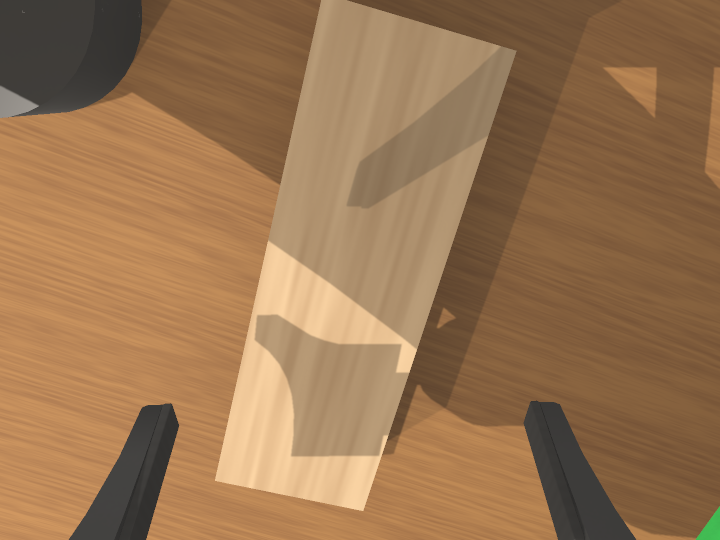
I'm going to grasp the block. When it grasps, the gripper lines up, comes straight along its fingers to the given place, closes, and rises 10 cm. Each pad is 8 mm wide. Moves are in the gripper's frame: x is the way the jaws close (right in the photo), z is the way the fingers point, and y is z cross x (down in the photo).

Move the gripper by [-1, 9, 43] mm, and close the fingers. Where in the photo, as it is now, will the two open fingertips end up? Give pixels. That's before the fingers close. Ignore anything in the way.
[214, 311] and [479, 309]

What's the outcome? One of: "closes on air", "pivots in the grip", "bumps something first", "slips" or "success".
success
